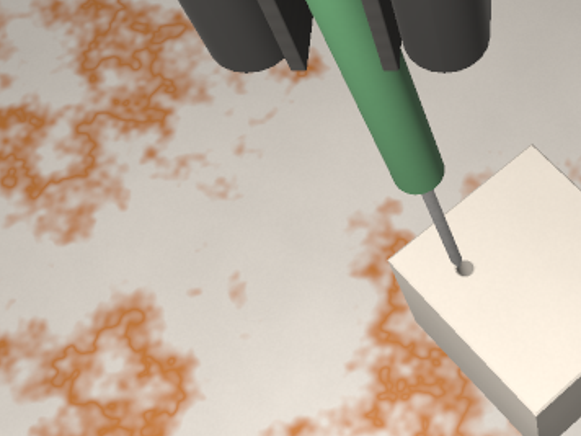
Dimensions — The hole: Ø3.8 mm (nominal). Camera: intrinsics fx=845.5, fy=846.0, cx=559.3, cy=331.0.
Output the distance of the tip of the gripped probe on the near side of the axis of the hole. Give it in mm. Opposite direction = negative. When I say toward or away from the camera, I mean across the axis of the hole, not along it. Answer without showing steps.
3.6
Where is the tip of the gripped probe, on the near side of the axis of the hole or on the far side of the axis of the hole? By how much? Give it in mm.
3.6 mm to the near side
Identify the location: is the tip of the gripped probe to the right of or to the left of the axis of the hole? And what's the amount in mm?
1.1 mm left
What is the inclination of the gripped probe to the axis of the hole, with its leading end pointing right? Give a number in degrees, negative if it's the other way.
4
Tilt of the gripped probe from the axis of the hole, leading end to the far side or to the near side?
near side
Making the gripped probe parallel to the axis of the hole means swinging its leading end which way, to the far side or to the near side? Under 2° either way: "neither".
far side
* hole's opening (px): (464, 267)
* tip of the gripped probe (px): (459, 267)
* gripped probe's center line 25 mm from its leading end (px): (433, 205)
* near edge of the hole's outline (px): (466, 275)
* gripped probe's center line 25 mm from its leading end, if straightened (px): (444, 210)
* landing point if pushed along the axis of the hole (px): (463, 282)
